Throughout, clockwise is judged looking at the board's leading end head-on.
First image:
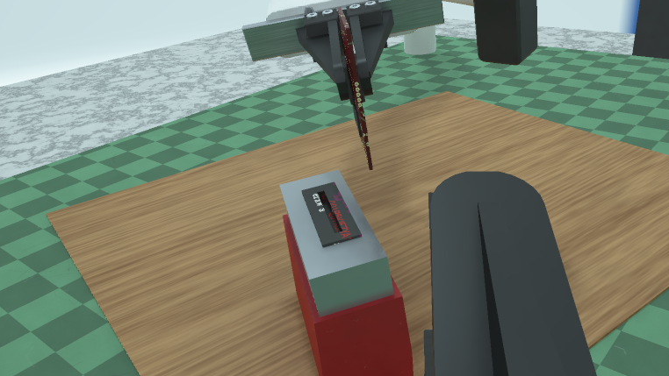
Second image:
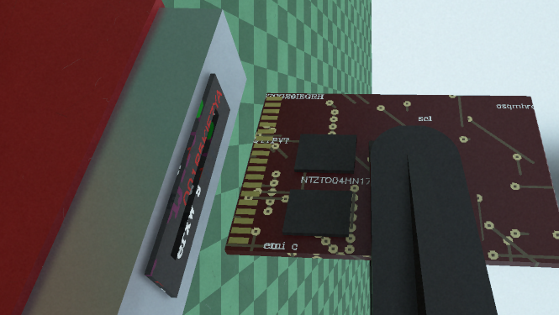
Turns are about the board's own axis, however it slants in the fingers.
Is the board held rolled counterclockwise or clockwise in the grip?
clockwise

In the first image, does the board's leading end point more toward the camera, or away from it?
away
